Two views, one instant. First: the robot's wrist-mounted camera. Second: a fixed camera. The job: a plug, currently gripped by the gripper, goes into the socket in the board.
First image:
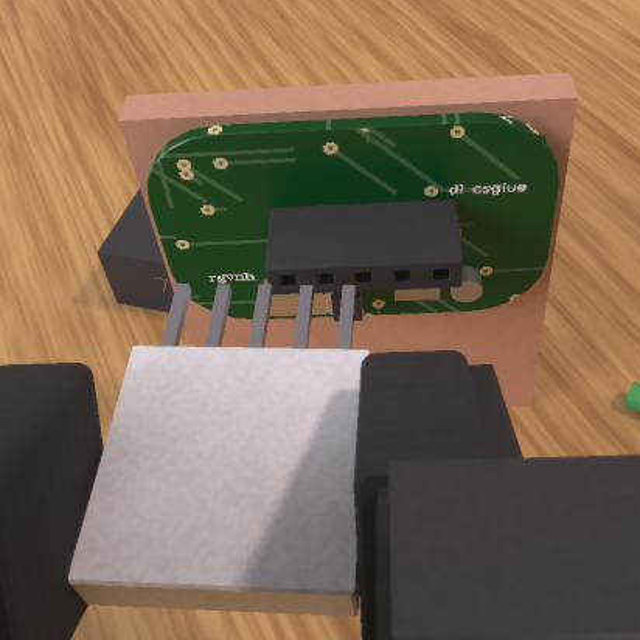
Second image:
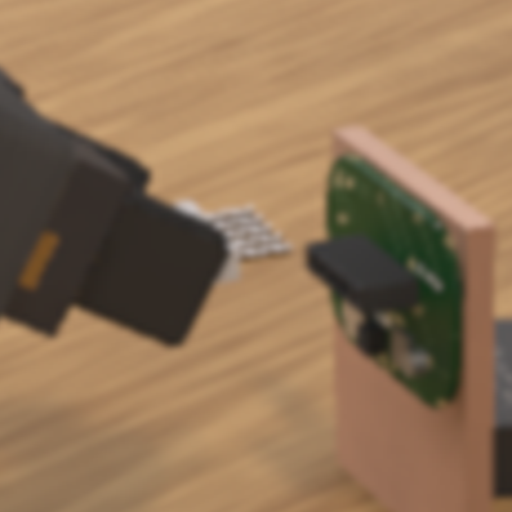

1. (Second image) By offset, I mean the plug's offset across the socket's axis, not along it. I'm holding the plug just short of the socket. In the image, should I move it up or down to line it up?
down
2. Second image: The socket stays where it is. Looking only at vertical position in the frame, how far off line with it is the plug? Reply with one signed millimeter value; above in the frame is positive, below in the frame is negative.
+11 mm
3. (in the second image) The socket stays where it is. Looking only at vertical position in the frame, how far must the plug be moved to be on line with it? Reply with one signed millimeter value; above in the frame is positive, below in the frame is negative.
-11 mm
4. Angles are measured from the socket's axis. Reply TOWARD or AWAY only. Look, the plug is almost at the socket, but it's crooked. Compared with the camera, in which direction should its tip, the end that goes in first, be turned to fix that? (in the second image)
AWAY
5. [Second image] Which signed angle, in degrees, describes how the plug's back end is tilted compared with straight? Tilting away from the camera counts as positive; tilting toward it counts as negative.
+4°
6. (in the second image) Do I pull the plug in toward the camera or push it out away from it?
Pull it in toward the camera, 8 mm.
